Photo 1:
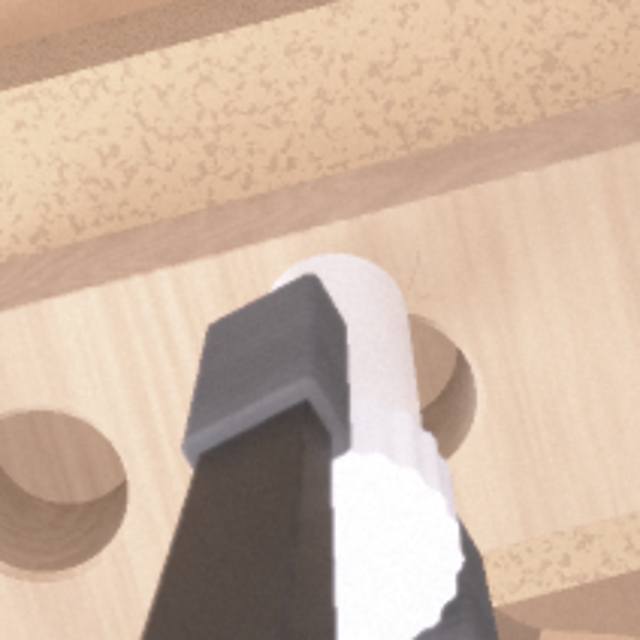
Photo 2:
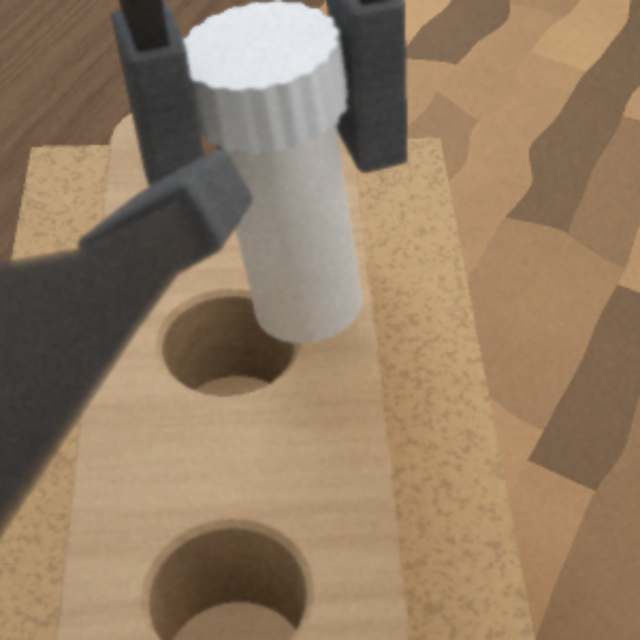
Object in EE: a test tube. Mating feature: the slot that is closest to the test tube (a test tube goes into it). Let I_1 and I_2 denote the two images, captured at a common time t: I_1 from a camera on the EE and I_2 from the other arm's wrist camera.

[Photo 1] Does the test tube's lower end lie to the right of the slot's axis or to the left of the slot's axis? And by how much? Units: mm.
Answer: Left, 5.2 mm

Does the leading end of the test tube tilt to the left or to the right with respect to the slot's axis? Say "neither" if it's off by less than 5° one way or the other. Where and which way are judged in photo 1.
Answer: neither

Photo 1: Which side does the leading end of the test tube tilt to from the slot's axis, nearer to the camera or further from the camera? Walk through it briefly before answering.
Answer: Leading end at [335, 317]
50 mm back along its center line: [339, 552]
If it were straight, that would be at [354, 477]
The difference has a component of 73.9 px further from the camera
At about 10.52 px/mm, that's 73.9 / 10.52 = 7.0 mm
Its tail end leans asin(7.0 / 50) = 8° that way, so its leading end points nearer to the camera
Answer: Nearer

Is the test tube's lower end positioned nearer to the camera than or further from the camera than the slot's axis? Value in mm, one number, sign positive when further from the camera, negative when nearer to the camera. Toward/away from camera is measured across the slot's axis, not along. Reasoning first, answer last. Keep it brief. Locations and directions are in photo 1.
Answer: Photo 1: leading end at [335, 317], slot at [392, 402]
Photo 2: leading end at [309, 308], slot at [228, 340]
Let g be the gap along the axis, d the offset away from photo 1's camera, and s the offset to the right in photo 1
s ≈ -5.2 mm
In photo 1 it looks -11.5 mm out along the axis: 0.34 g + 0.94 d + 0.04 s = -11.5
In photo 2 it looks 4.3 mm out along the axis: 0.66 g + 0.11 d - 0.75 s = 4.3
Solving: g = 2.8 mm, d = -13.0 mm
Answer: -13.0
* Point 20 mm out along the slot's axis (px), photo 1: [405, 463]
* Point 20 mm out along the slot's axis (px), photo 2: [222, 254]
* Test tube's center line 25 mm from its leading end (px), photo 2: [286, 191]
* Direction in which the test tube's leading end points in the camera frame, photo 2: [0.10, 0.73, 0.68]
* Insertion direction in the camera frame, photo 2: [-0.04, 0.69, 0.72]
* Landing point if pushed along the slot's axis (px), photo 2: [309, 319]
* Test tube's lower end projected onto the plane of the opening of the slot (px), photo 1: [334, 310]
